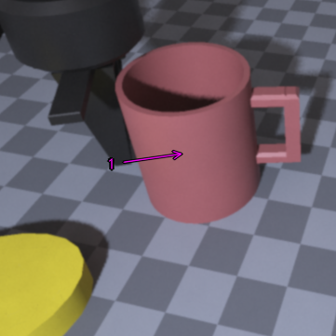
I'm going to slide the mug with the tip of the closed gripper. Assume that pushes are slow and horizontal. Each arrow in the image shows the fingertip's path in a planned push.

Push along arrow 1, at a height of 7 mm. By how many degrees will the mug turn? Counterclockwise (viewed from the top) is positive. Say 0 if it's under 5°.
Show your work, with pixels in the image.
The push goes from (123, 162) to (181, 153).
In the image, it goes mostly right.
The center of mass is at (206, 139). Projected to the push's height, it's at (212, 172).
The push's line passes above the center of mass.
Pushing right, above the center of mass, turns it clockwise.
Answer: -9
